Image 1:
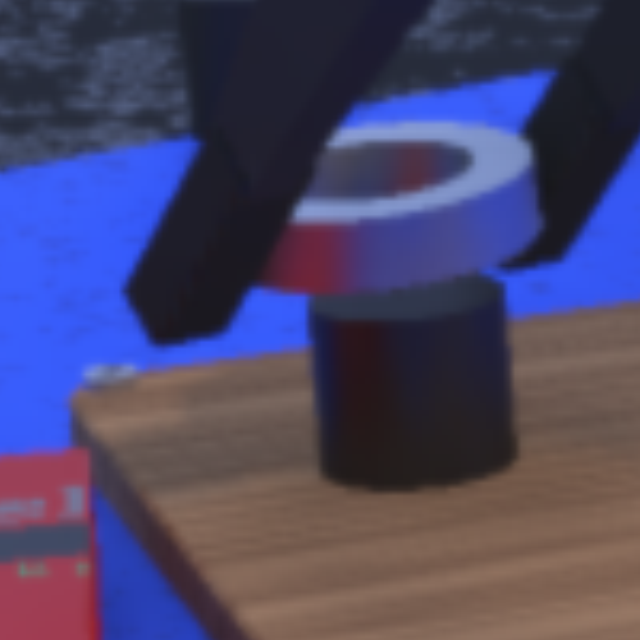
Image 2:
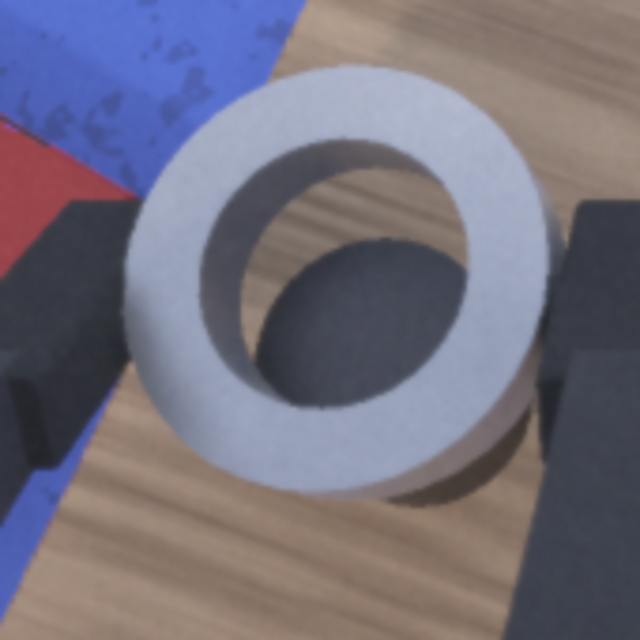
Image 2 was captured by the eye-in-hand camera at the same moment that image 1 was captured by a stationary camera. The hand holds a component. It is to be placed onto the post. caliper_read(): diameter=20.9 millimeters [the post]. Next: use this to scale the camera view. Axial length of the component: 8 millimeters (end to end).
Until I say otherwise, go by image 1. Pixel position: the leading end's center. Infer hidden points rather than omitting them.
(380, 243)
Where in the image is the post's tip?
(406, 294)
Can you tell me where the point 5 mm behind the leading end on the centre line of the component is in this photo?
(374, 198)
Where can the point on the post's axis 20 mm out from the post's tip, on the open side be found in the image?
(391, 108)
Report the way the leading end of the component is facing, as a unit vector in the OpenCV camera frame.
[0.07, 0.95, 0.30]
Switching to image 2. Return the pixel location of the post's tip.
(376, 356)
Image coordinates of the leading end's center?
(367, 293)
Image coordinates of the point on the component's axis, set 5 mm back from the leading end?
(346, 279)
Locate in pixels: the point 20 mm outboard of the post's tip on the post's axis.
(307, 298)
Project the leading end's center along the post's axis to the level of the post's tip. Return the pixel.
(381, 307)
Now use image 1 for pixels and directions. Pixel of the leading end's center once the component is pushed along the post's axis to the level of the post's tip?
(383, 287)
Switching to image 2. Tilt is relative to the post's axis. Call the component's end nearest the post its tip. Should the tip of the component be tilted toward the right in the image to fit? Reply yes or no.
no
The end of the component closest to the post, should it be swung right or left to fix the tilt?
It should be swung left.
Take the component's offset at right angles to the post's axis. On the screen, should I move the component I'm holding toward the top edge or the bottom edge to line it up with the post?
bottom
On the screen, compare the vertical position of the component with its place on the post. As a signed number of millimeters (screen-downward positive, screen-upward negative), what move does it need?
+4 mm
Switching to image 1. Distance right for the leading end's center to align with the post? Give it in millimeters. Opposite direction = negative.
2
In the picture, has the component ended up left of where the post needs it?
Yes
